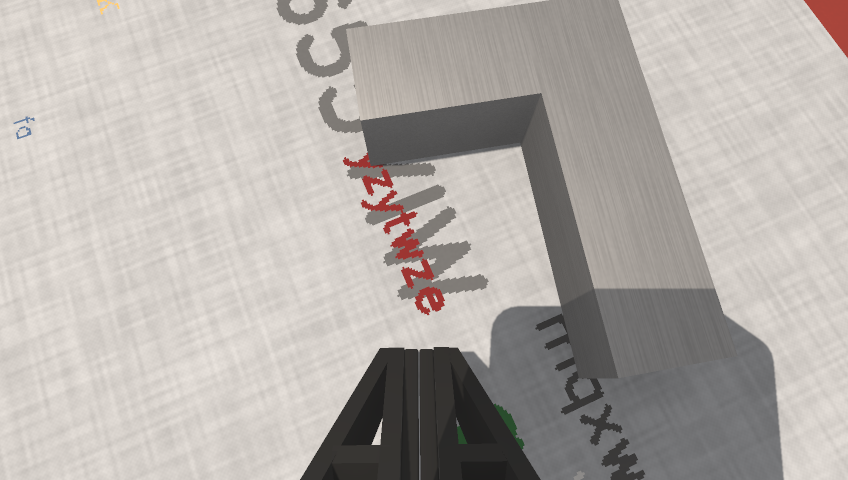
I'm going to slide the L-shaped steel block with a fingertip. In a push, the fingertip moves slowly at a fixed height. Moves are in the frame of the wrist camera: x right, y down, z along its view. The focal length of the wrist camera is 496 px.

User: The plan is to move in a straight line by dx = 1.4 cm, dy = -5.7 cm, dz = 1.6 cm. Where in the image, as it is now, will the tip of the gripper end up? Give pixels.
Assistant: (487, 75)

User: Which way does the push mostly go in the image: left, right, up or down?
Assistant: up

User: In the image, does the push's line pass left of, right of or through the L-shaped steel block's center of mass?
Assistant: Left of it

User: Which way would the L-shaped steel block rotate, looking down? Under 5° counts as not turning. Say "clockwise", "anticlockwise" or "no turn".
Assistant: clockwise
